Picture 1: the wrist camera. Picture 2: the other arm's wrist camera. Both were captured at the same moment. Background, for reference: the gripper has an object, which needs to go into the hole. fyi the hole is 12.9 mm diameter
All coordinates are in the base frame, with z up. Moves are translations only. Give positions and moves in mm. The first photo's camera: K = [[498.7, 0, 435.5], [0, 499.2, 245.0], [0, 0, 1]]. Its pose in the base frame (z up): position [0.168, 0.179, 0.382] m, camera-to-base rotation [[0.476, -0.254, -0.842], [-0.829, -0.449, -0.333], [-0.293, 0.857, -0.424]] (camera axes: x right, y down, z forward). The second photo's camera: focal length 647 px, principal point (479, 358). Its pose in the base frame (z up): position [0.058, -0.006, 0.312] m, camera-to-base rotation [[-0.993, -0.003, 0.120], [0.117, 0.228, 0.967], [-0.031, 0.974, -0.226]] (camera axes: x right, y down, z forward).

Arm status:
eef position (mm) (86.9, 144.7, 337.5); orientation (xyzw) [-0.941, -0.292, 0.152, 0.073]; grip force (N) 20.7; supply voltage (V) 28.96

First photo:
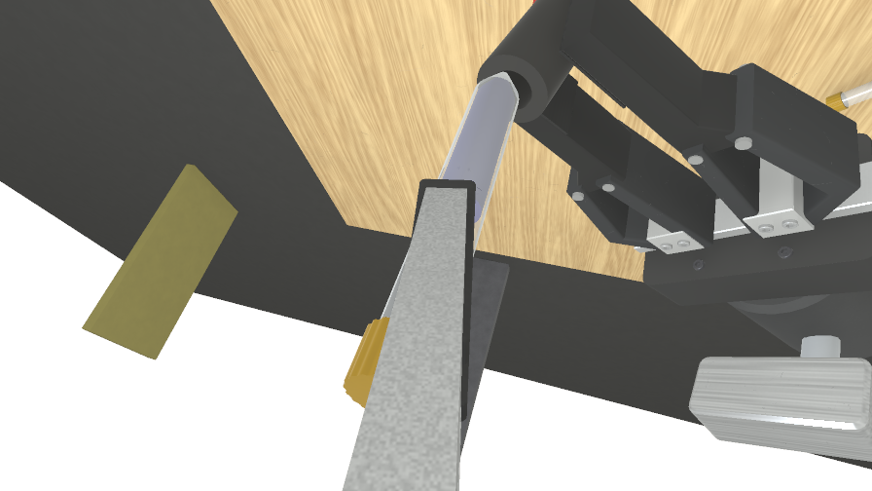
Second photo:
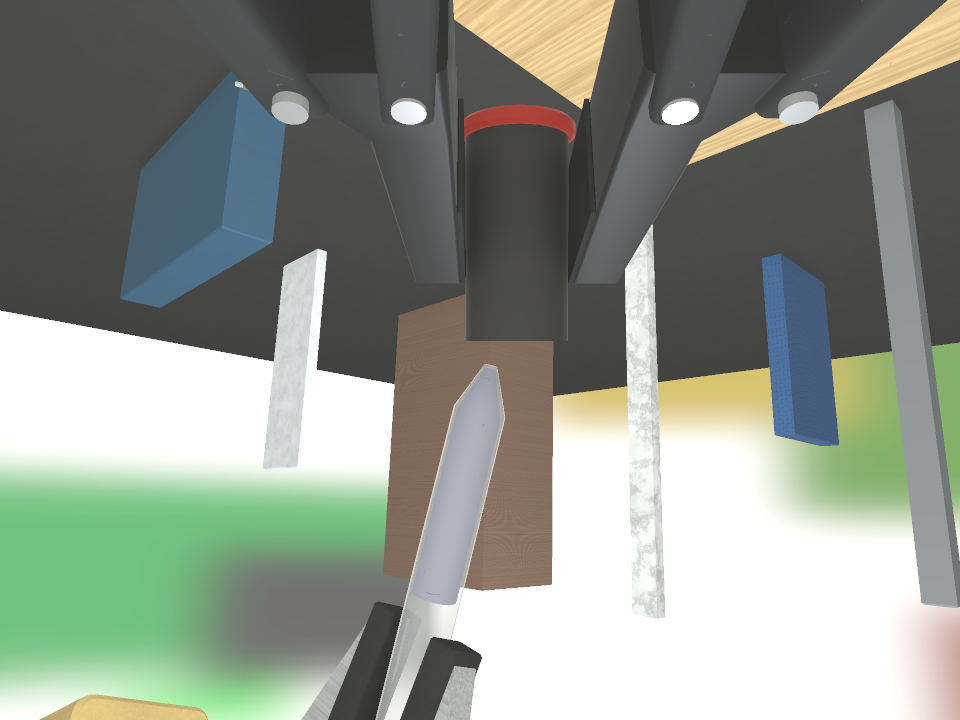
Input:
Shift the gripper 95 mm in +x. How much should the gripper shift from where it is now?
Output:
(95.0, 0.0, 0.0)
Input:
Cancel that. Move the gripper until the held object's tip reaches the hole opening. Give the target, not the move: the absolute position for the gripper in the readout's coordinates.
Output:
(80.7, 138.3, 333.4)
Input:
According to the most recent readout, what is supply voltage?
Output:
28.96 V
